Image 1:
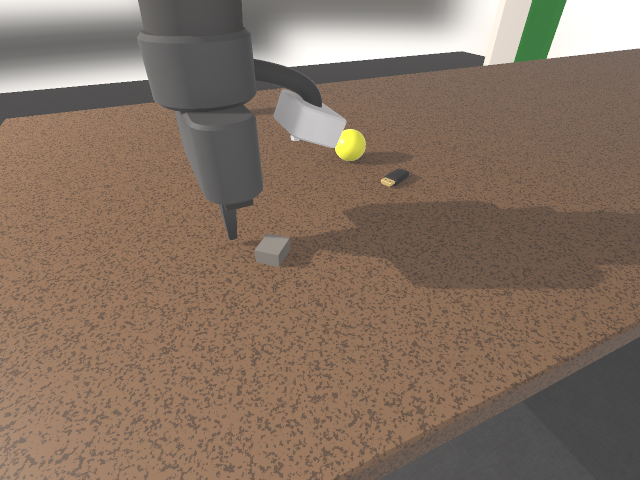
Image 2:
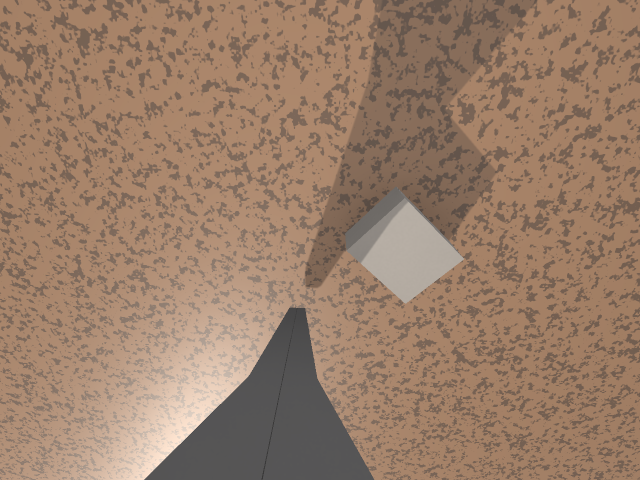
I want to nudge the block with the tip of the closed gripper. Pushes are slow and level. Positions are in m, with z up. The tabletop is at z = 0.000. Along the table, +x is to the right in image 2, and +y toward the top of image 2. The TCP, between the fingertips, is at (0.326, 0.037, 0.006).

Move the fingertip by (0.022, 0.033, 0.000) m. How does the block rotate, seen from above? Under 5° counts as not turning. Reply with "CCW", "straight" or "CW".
CW

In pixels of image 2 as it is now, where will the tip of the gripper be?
(368, 224)

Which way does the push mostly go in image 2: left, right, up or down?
up
